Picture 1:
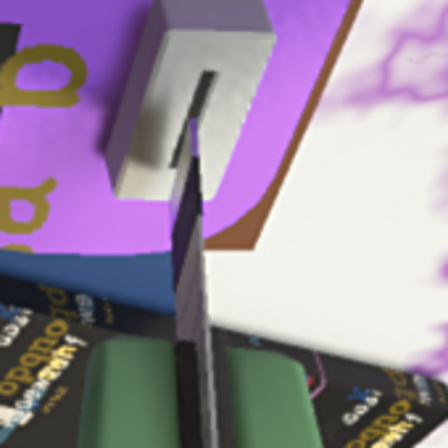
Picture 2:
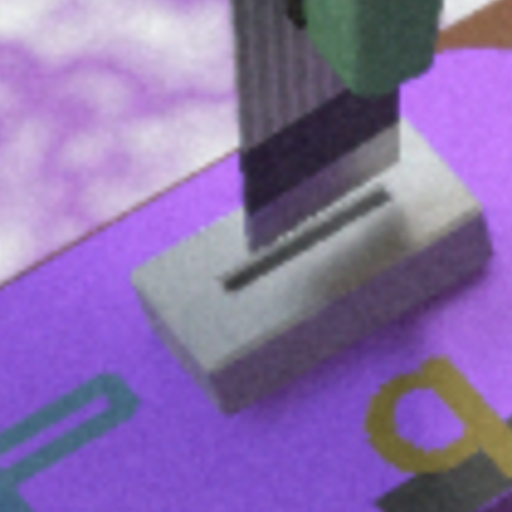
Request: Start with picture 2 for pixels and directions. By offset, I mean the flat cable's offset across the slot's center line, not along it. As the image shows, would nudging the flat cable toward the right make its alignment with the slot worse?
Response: Yes
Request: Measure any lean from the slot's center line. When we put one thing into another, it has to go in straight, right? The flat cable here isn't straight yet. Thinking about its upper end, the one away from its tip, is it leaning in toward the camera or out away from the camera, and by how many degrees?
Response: In toward the camera, 5 degrees.
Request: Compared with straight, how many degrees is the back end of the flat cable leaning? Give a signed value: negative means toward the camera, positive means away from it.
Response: -5°
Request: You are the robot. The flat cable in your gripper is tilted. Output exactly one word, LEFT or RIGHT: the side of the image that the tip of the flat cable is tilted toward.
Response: LEFT
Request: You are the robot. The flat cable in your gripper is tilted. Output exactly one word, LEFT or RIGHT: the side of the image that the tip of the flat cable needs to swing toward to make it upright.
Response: RIGHT
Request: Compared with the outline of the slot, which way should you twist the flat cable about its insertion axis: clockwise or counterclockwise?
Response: Twist it clockwise.
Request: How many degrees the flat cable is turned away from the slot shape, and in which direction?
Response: 6° counterclockwise
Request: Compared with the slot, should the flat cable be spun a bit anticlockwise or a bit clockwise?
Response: clockwise
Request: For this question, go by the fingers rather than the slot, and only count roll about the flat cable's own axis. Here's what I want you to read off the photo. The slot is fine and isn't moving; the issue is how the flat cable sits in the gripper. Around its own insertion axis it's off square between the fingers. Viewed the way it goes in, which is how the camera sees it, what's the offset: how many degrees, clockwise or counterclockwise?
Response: 6 degrees counterclockwise
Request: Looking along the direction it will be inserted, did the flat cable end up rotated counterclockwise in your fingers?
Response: Yes
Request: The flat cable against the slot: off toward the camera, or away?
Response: toward the camera
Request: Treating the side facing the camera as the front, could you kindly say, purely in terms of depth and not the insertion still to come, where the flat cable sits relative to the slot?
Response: In front of it
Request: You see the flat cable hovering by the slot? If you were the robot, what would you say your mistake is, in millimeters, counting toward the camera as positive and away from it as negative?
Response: +0.8 mm
